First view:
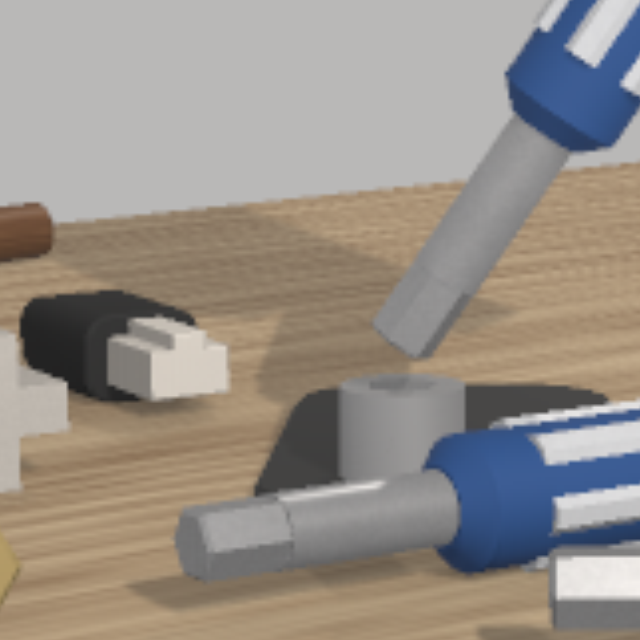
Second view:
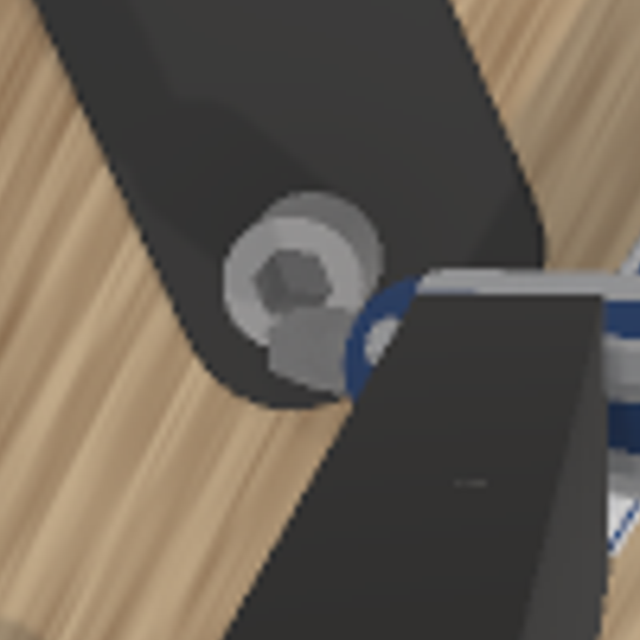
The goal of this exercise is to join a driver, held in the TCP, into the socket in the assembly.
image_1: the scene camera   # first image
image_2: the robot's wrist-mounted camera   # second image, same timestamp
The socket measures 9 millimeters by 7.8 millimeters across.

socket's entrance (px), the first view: (402, 384)
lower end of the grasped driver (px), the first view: (398, 344)
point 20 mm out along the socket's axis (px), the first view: (400, 221)
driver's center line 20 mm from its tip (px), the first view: (492, 206)
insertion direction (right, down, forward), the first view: [0.02, 0.99, 0.15]
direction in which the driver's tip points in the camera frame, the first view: [-0.55, 0.82, 0.17]
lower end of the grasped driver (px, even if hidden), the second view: (299, 345)
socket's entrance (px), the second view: (293, 285)
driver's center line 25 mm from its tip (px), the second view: (387, 356)
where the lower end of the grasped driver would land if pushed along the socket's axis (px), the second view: (311, 328)
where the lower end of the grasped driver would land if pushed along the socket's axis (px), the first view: (398, 392)
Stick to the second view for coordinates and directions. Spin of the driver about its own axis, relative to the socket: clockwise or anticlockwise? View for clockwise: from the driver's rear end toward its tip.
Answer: clockwise
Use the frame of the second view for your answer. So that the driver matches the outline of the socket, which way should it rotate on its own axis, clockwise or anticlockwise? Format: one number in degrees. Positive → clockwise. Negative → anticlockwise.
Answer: -21
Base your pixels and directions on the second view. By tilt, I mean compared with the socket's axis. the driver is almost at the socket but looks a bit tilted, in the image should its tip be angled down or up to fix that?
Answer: its tip should be angled up.
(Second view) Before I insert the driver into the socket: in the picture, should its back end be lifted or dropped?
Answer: Dropped
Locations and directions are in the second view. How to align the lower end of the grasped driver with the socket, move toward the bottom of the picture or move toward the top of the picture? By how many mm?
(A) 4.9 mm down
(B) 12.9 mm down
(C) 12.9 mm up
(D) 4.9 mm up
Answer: D
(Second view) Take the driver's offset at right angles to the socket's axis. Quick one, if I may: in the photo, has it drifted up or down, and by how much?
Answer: Down, 4.9 mm
